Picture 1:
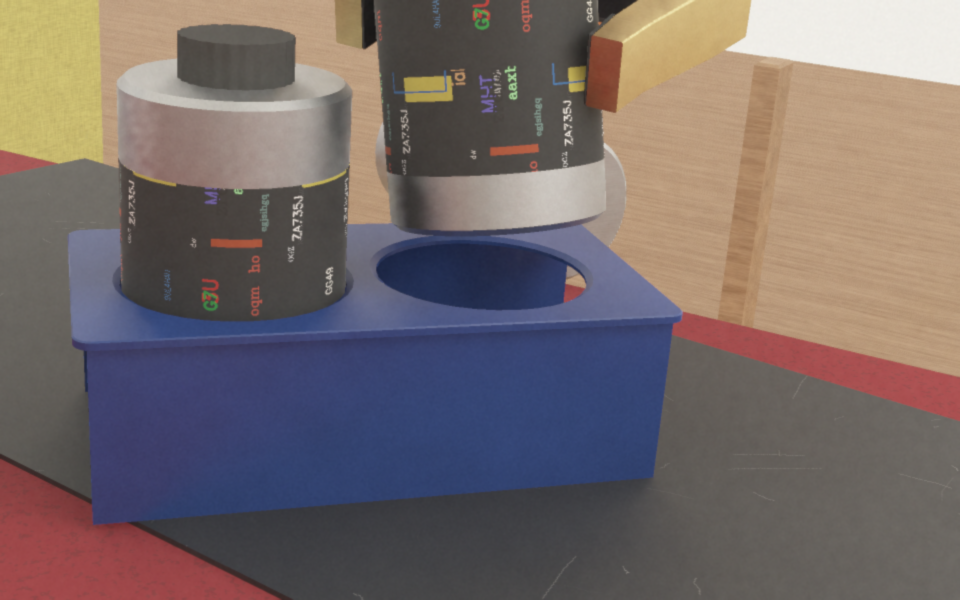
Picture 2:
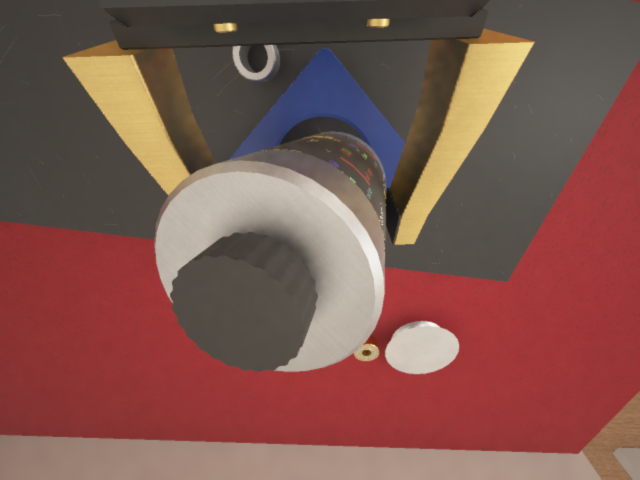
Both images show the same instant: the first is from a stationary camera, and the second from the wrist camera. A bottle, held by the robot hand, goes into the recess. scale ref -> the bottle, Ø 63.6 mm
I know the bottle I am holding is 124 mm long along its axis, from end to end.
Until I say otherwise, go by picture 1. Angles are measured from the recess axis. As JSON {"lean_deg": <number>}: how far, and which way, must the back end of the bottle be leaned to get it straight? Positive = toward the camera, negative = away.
{"lean_deg": 9}
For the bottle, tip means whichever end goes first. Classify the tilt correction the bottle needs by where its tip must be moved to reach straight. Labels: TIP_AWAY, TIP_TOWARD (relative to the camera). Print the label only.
TIP_AWAY
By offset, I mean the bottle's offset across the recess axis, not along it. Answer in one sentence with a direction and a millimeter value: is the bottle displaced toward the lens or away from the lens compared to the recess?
It is displaced 8.3 mm toward the lens.
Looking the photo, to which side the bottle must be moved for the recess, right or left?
Left
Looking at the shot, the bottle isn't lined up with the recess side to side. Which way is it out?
Right
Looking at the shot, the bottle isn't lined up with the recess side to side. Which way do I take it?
Left
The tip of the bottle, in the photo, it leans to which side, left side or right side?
right
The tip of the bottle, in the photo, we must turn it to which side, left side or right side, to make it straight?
left
